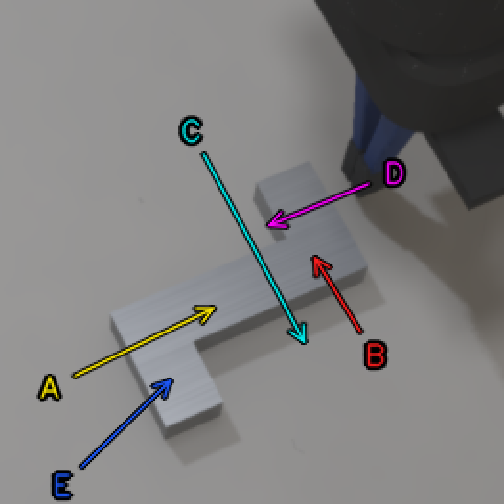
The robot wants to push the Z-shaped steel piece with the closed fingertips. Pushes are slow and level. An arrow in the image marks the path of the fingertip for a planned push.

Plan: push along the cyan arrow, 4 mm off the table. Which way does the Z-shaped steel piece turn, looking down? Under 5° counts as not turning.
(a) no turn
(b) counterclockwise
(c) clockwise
c
